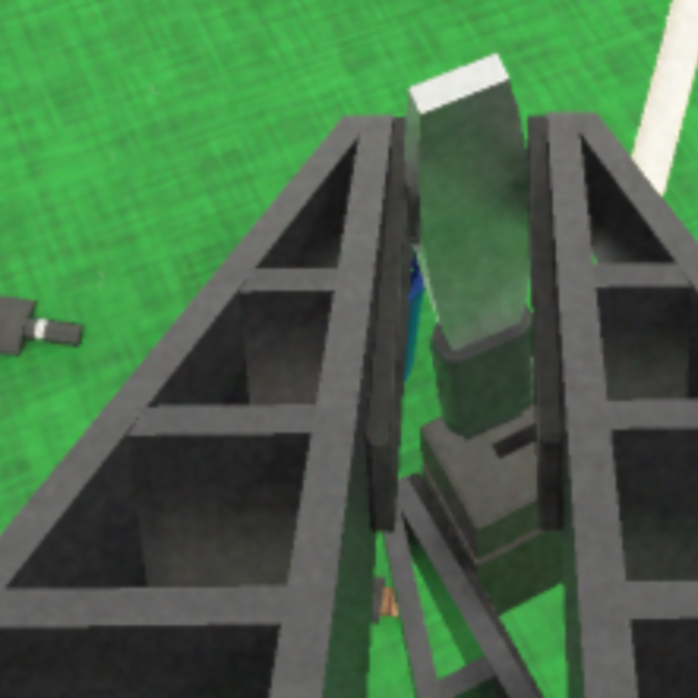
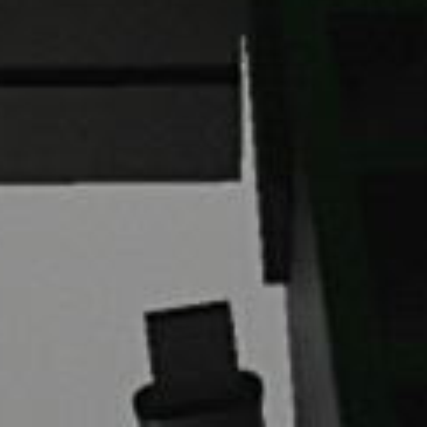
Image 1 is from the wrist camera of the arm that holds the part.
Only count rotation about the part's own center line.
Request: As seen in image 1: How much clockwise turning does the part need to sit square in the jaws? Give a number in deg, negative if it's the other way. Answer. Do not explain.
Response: 23
